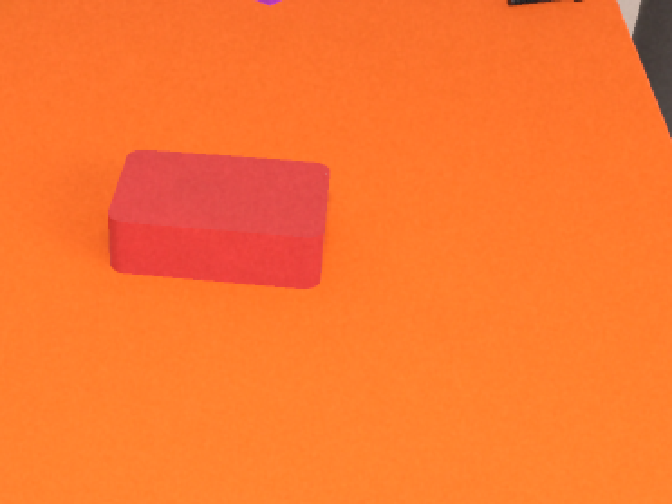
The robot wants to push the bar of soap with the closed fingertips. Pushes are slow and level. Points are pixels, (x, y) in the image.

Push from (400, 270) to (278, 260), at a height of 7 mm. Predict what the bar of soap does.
It slides, and turns clockwise by about 10° (seen from above).
